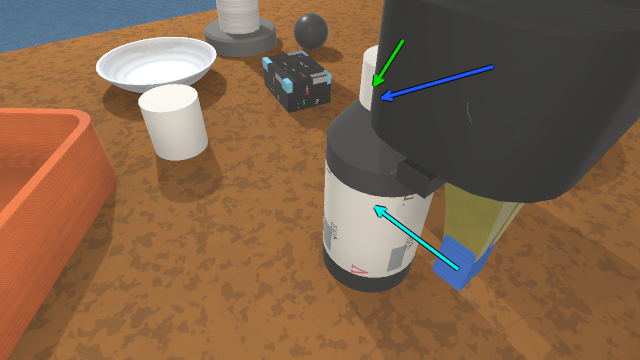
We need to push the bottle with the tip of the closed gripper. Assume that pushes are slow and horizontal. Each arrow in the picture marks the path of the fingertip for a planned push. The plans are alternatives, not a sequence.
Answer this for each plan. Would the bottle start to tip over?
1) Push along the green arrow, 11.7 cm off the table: Yes.
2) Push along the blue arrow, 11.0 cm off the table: Yes.
